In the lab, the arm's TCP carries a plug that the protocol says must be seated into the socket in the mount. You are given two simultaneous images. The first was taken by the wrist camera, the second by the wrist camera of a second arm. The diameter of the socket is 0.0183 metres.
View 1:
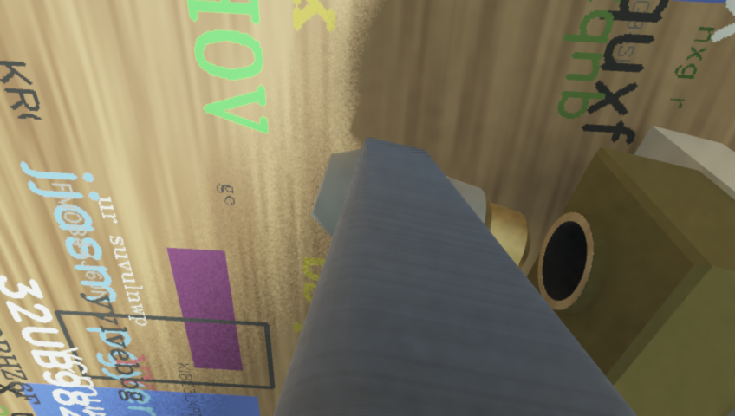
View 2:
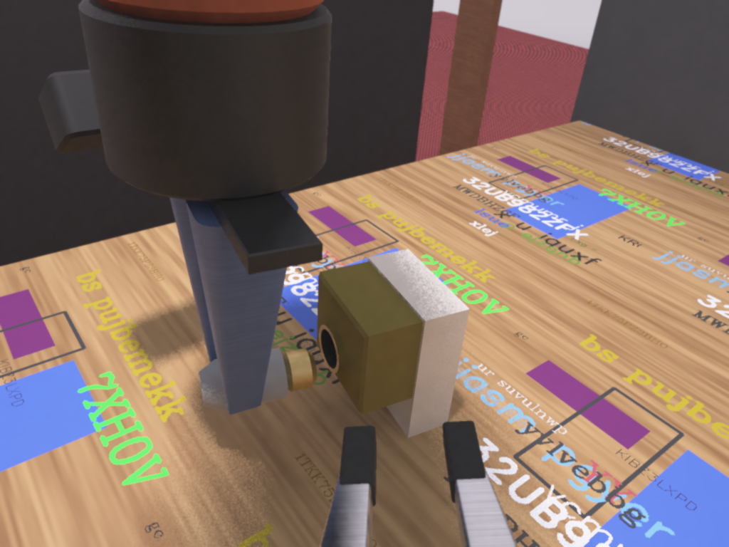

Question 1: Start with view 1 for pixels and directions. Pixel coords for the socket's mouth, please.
(562, 260)
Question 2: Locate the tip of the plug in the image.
(515, 250)
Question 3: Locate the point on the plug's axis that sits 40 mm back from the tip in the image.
(356, 196)
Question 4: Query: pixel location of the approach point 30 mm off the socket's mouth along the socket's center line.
(435, 232)
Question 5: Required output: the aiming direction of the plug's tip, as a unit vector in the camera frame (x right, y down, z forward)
[0.94, 0.31, 0.15]
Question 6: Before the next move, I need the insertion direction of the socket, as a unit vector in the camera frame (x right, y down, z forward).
[0.97, 0.21, 0.10]
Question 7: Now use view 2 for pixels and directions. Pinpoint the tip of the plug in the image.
(313, 366)
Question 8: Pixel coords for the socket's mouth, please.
(328, 348)
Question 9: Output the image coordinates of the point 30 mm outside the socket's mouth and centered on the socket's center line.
(264, 366)
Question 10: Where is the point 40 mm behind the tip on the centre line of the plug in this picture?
(221, 384)
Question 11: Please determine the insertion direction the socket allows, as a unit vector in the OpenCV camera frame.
[0.89, -0.20, 0.40]
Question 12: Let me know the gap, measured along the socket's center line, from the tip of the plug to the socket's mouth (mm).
9 mm
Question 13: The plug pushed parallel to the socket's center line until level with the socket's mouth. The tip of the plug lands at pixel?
(331, 361)
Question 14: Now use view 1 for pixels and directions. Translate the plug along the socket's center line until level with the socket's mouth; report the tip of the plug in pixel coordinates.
(550, 258)
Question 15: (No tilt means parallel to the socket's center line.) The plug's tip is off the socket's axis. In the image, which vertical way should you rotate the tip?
Up
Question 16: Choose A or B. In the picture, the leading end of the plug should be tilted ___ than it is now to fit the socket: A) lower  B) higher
B
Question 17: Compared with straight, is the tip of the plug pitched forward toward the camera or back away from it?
The tip is pitched back away from the camera.
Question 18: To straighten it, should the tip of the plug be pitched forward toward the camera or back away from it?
The tip should be pitched forward toward the camera.
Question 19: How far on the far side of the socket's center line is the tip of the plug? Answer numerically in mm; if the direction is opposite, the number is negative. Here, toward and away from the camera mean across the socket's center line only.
+6
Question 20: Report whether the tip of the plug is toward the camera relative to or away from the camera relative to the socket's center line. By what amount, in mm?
away, 6 mm
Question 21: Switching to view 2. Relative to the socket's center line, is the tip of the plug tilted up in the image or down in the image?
down
